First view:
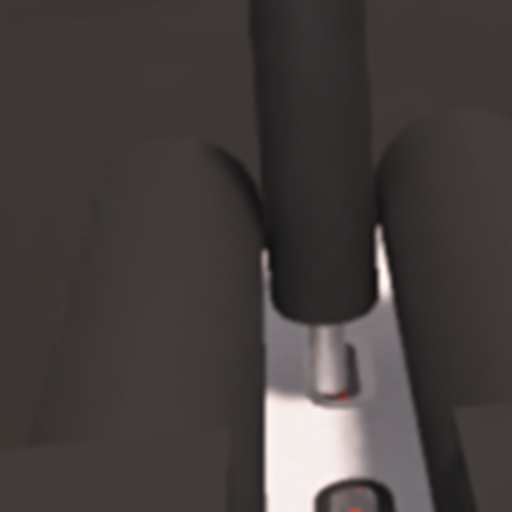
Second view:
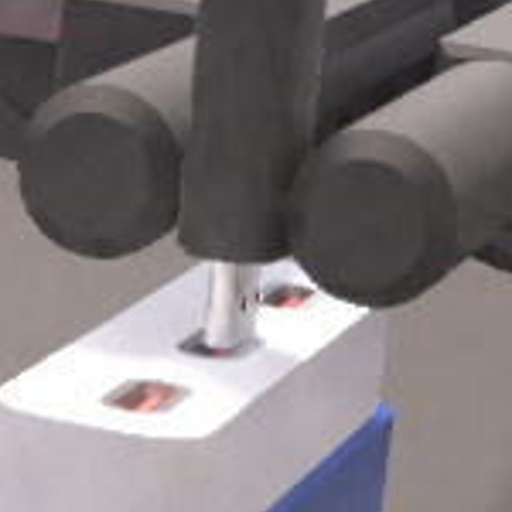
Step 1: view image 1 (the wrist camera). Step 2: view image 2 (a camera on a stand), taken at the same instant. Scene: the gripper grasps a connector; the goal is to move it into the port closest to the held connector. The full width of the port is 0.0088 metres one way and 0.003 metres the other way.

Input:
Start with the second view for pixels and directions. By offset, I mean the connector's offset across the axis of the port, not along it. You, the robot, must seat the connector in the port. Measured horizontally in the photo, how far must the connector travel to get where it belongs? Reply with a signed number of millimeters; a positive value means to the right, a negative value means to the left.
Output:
-0.6 mm
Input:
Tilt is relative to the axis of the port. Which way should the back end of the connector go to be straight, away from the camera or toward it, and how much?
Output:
Toward the camera, 3 degrees.
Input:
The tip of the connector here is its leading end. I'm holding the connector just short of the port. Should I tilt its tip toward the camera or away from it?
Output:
Away from the camera.
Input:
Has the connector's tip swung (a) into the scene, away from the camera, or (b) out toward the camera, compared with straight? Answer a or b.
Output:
b
